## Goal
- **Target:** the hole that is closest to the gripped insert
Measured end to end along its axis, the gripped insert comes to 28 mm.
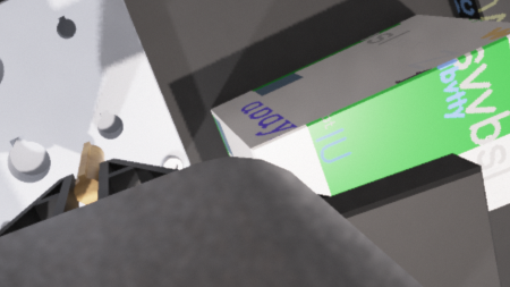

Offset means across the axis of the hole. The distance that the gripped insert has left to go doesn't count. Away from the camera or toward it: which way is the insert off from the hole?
away
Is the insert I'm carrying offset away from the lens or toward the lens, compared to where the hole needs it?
It's offset away from the lens.
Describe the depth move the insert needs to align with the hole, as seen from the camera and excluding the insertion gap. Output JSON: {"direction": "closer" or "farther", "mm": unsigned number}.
{"direction": "closer", "mm": 6.4}
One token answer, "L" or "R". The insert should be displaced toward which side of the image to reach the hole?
R
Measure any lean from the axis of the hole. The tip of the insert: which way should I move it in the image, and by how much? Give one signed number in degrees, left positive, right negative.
3.3°
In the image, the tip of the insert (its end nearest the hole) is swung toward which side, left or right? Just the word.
right
